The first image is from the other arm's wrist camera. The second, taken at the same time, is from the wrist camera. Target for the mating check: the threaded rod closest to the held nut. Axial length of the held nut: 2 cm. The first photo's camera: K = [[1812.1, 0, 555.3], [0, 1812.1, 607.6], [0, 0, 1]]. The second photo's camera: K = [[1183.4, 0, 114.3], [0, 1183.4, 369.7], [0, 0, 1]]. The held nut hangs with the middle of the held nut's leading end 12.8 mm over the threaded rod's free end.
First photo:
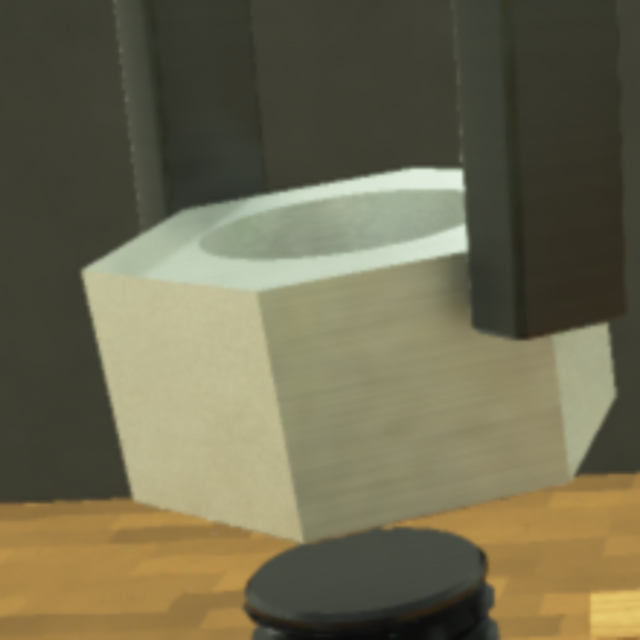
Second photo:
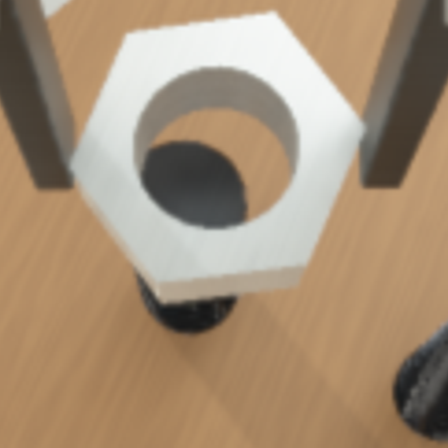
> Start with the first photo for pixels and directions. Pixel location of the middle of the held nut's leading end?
(383, 449)
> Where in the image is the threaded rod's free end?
(365, 567)
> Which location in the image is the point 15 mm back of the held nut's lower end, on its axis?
(356, 284)
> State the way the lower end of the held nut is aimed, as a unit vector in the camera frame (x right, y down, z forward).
[0.12, 0.91, 0.40]
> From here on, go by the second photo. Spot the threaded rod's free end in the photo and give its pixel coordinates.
(182, 201)
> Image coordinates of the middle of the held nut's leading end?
(215, 181)
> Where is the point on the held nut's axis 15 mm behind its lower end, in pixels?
(215, 156)
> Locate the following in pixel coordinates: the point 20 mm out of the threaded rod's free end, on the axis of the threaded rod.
(178, 167)
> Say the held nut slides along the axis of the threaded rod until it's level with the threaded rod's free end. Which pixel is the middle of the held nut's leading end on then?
(215, 202)
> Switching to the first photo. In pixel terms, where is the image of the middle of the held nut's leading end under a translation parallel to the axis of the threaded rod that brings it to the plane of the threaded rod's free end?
(401, 582)
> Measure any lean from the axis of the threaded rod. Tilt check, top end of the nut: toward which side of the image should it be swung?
Right
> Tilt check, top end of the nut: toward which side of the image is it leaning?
Left
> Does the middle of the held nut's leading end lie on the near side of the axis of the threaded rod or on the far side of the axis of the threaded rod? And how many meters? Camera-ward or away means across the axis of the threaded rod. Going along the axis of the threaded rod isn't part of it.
0.005 m to the near side
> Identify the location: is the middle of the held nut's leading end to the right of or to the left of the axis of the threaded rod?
Right
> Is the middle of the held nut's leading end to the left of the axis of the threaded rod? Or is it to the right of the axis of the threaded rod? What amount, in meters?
0.003 m right
